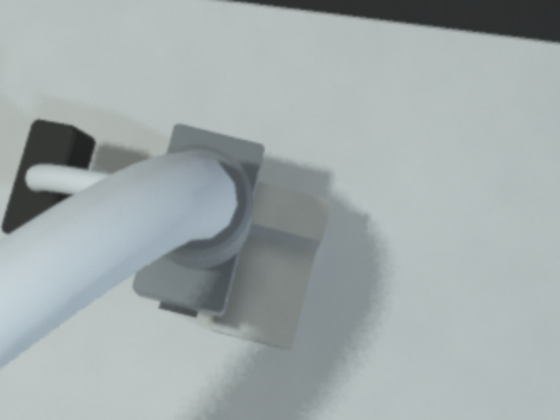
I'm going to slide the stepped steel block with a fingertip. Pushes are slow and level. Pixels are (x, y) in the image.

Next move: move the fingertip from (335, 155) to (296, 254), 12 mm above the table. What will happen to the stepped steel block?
It slides, and turns clockwise by about 20° (seen from above).
